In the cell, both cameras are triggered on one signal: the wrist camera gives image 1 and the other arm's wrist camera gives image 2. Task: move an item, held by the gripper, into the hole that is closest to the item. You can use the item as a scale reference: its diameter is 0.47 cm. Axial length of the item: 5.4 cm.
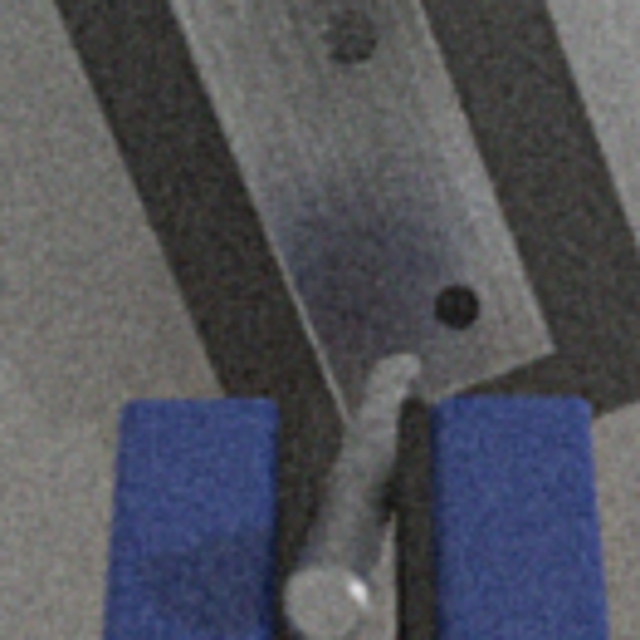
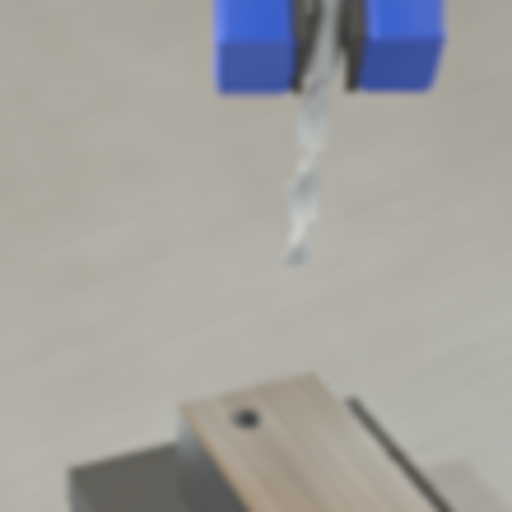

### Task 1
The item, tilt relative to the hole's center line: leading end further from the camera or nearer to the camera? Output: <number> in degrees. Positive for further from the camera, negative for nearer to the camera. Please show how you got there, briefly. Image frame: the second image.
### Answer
If it were straight, the item would be seen about 60° from end-on
It's seen about 61° from end-on
Its rear end leans 61 - 60 = 1° further from the camera, so its leading end points nearer to the camera
Answer: -1
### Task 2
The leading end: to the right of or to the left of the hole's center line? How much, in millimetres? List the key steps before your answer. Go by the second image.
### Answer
Leading end at (295, 262), hole at (246, 419)
Gap along the axis ≈ 27.8 mm
Pushed straight in, it lands at (293, 418)
Its miss has a component of 47.1 px to the right
Scale that way ≈ 6.45 px/mm
Offset = 47.1 / 6.45 = 7.3 mm
Answer: Right, 7.3 mm
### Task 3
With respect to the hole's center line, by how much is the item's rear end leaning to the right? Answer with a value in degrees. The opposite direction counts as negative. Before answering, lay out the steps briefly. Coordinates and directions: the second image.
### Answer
Leading end at (295, 262)
30 mm back along its center line: (320, 74)
If it were straight, that would be at (297, 75)
The difference has a component of 22.7 px to the right
At about 7.24 px/mm, that's 22.7 / 7.24 = 3.1 mm
Its rear end leans asin(3.1 / 30) = 6° that way, so its leading end points to the left
Answer: 6
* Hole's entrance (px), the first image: (457, 307)
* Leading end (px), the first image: (398, 369)
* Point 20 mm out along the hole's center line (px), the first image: (471, 349)
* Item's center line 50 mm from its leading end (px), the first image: (333, 582)
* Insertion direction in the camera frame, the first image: [0.00, -0.17, 0.98]
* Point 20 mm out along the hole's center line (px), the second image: (245, 309)
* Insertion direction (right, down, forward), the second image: [0.03, 0.83, 0.56]
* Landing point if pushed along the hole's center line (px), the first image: (390, 307)
